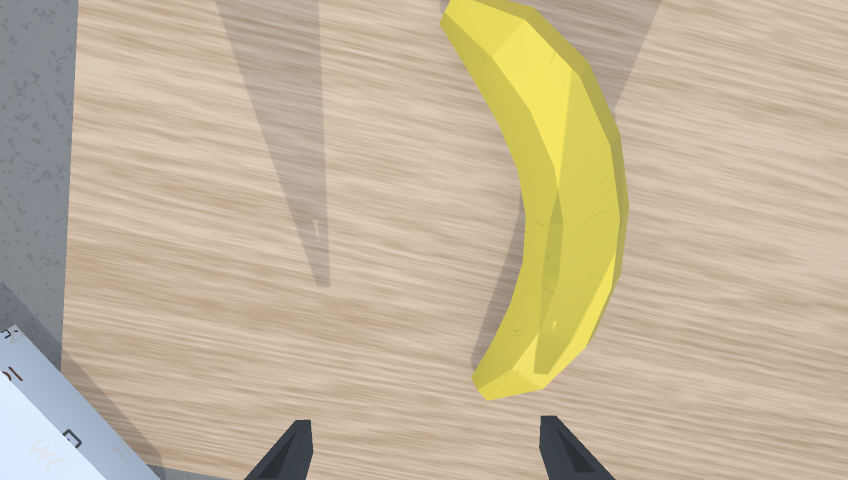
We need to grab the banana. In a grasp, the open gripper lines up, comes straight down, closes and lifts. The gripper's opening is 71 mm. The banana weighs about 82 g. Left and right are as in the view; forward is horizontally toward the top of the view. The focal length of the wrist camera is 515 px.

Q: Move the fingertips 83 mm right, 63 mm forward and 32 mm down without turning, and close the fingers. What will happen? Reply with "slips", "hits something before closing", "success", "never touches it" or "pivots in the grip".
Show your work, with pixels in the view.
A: Open fingertips: (564, 215) and (773, 211)
Their height above the table: 10 mm
Way in: a finger hits the banana at (582, 222).
Answer: hits something before closing

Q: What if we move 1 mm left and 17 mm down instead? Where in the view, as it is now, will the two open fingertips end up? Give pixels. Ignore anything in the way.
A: (318, 405) and (525, 401)

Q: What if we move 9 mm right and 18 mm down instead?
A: (349, 403) and (555, 399)
